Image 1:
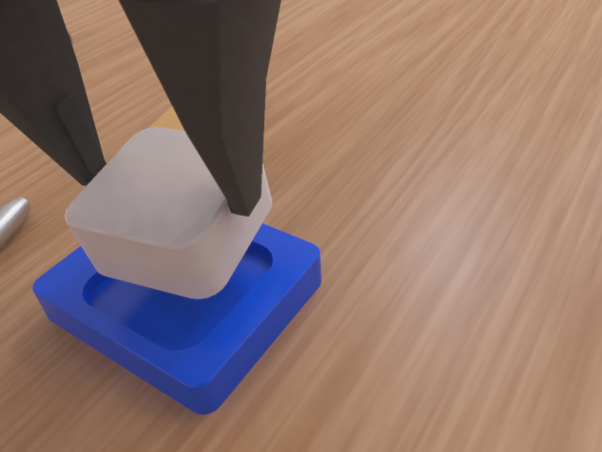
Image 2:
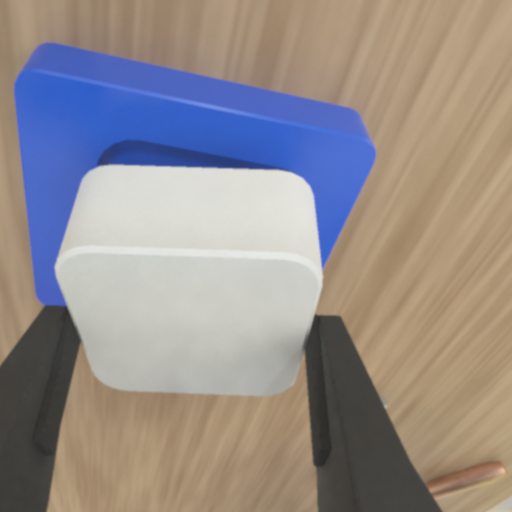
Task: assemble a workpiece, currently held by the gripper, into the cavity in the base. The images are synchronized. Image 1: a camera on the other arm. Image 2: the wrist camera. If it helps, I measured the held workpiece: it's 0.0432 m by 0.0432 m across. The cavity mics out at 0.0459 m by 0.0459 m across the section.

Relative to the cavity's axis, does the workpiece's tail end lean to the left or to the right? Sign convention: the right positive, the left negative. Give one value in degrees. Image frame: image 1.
-6

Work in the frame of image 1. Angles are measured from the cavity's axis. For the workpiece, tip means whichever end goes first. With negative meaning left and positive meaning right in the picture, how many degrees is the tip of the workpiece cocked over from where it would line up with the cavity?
6°

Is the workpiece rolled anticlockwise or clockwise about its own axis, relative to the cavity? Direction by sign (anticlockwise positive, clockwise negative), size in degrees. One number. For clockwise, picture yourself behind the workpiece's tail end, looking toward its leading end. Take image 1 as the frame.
11

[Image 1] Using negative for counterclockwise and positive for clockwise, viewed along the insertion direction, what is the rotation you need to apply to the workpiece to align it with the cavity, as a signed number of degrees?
+11°

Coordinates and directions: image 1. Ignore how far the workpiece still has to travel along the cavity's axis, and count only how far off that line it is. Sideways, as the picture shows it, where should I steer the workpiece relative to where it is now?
Further left

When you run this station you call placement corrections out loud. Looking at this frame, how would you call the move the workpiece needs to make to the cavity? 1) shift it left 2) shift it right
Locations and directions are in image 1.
1

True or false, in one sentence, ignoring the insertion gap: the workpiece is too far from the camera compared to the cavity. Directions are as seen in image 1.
True, it is too far from the camera.

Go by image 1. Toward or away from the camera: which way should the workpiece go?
Toward the camera

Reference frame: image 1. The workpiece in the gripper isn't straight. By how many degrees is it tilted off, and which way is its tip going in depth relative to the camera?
2°, tip away from the camera

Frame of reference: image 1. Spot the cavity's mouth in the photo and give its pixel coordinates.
[179, 273]

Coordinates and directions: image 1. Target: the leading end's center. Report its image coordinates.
[186, 232]

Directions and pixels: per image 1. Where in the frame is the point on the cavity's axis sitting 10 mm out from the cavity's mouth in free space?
[172, 250]

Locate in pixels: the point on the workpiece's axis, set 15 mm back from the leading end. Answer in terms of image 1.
[170, 196]

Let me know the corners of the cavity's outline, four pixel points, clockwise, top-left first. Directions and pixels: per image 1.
[70, 293], [175, 208], [283, 254], [183, 360]

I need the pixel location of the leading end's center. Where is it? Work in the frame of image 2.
[198, 255]

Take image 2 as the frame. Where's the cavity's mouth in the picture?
[193, 245]

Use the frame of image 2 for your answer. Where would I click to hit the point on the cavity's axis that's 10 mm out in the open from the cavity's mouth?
[192, 273]

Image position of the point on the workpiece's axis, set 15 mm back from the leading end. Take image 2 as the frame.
[193, 311]

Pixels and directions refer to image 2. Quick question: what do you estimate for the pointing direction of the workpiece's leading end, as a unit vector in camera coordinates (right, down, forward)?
[0.04, -0.83, 0.56]

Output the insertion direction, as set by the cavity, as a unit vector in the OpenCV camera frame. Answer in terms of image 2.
[-0.01, -0.77, 0.64]

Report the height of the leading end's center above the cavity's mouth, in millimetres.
11.7 mm

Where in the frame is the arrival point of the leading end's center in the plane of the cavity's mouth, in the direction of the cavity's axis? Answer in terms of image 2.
[198, 222]

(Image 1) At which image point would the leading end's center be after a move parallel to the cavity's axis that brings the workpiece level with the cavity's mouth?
[193, 260]

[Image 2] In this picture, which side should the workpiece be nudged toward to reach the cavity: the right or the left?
It should be nudged toward the left.

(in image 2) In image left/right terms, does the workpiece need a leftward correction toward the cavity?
Yes

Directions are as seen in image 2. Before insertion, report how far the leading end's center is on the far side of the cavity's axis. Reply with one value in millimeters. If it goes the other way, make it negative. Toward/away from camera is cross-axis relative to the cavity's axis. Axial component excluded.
-6.4

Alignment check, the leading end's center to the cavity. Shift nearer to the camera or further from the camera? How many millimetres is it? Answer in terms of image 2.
further, 6.4 mm
